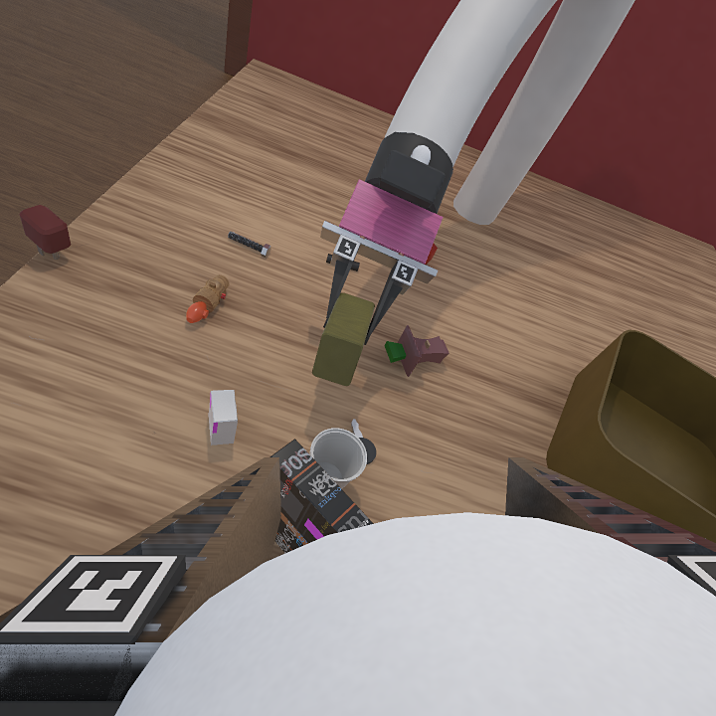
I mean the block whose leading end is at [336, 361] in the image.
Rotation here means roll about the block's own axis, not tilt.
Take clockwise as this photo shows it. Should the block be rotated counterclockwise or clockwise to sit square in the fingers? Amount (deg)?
6 degrees clockwise
